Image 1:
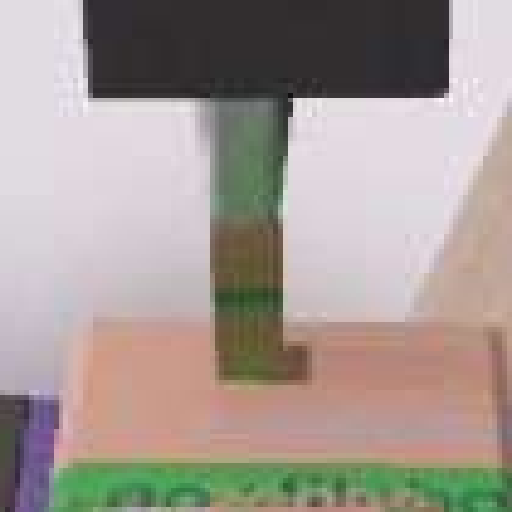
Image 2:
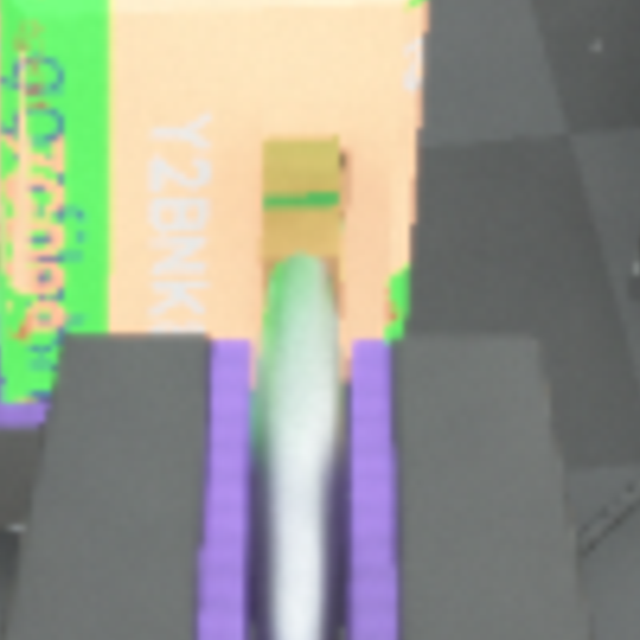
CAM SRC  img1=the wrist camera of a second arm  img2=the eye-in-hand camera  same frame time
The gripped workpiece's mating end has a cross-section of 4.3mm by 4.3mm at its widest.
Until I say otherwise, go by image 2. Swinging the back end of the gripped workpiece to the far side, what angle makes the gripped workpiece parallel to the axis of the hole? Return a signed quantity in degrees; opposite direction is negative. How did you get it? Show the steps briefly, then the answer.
Tip at (303, 167)
30 mm back along its center line: (299, 486)
If it were straight, that would be at (385, 492)
The difference has a component of 22.4 px to the near side
At about 15.52 px/mm, that's 22.4 / 15.52 = 1.4 mm
Its back end leans asin(1.4 / 30) = 3° that way, so its tip points to the far side
Answer: 3

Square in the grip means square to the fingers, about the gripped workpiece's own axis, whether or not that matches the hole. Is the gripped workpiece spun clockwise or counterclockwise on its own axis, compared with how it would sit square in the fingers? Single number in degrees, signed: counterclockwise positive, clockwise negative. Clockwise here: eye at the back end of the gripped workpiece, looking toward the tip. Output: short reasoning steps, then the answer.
Across its tip, its midline runs from (266, 169) to (340, 165)
Square in the fingers, that would run from (266, 167) to (340, 168)
So it's rolled about 4° counterclockwise
Answer: 4

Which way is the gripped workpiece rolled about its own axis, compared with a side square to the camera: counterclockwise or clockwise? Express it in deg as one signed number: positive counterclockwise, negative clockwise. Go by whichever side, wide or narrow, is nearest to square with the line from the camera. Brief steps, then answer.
Across its tip, its midline runs from (266, 169) to (340, 165)
Square to the camera, that would run from (266, 167) to (340, 168)
So it's rolled about 4° counterclockwise
Answer: 4

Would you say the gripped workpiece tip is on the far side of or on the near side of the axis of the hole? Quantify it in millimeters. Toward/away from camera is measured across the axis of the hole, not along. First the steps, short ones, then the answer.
Image 2: tip at (303, 167), hole at (308, 187)
Image 1: tip at (247, 359), hole at (273, 361)
Let g be the gap along the axis, d the offset away from image 2's camera, and s the offset to the right in image 2
s ≈ 0.0 mm
In image 2 it looks -1.2 mm out along the axis: 0.56 g + 0.83 d = -1.2
In image 1 it looks 0.2 mm out along the axis: 0.84 g + 0.13 d + 0.52 s = 0.2
Solving: g = 0.5 mm, d = -1.8 mm
Answer: 1.8 mm to the near side

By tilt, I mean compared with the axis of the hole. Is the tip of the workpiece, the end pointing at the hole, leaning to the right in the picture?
Yes

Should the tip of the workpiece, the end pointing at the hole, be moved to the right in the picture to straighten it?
No

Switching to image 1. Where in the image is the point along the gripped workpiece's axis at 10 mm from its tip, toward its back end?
(245, 236)

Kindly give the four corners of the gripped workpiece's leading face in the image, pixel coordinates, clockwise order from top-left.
(212, 339), (277, 335), (283, 378), (216, 382)

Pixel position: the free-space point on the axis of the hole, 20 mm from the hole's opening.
(275, 82)

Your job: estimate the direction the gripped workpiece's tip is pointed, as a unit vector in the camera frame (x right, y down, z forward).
[-0.02, 0.76, 0.65]

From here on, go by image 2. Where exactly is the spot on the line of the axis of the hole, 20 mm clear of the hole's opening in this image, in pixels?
(360, 393)

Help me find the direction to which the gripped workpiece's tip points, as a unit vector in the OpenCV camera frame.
[-0.01, -0.55, 0.83]

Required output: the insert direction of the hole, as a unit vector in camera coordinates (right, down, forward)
[-0.16, -0.56, 0.81]

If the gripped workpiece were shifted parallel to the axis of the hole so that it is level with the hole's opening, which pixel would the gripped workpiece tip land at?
(302, 163)

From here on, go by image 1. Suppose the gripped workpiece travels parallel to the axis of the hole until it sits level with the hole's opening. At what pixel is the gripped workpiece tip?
(247, 364)
